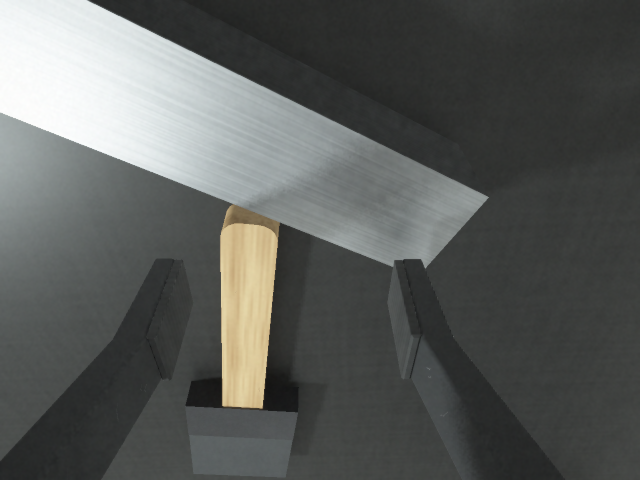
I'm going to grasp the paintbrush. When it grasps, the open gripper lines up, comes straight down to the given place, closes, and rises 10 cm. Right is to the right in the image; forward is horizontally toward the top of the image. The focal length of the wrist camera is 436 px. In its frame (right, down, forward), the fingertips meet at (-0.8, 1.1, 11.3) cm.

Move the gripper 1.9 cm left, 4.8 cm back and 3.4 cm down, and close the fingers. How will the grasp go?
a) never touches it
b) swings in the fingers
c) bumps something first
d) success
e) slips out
d

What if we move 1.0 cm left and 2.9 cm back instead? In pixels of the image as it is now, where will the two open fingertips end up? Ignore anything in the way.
(172, 351) and (346, 350)

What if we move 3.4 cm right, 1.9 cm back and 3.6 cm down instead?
(319, 245) and (466, 246)
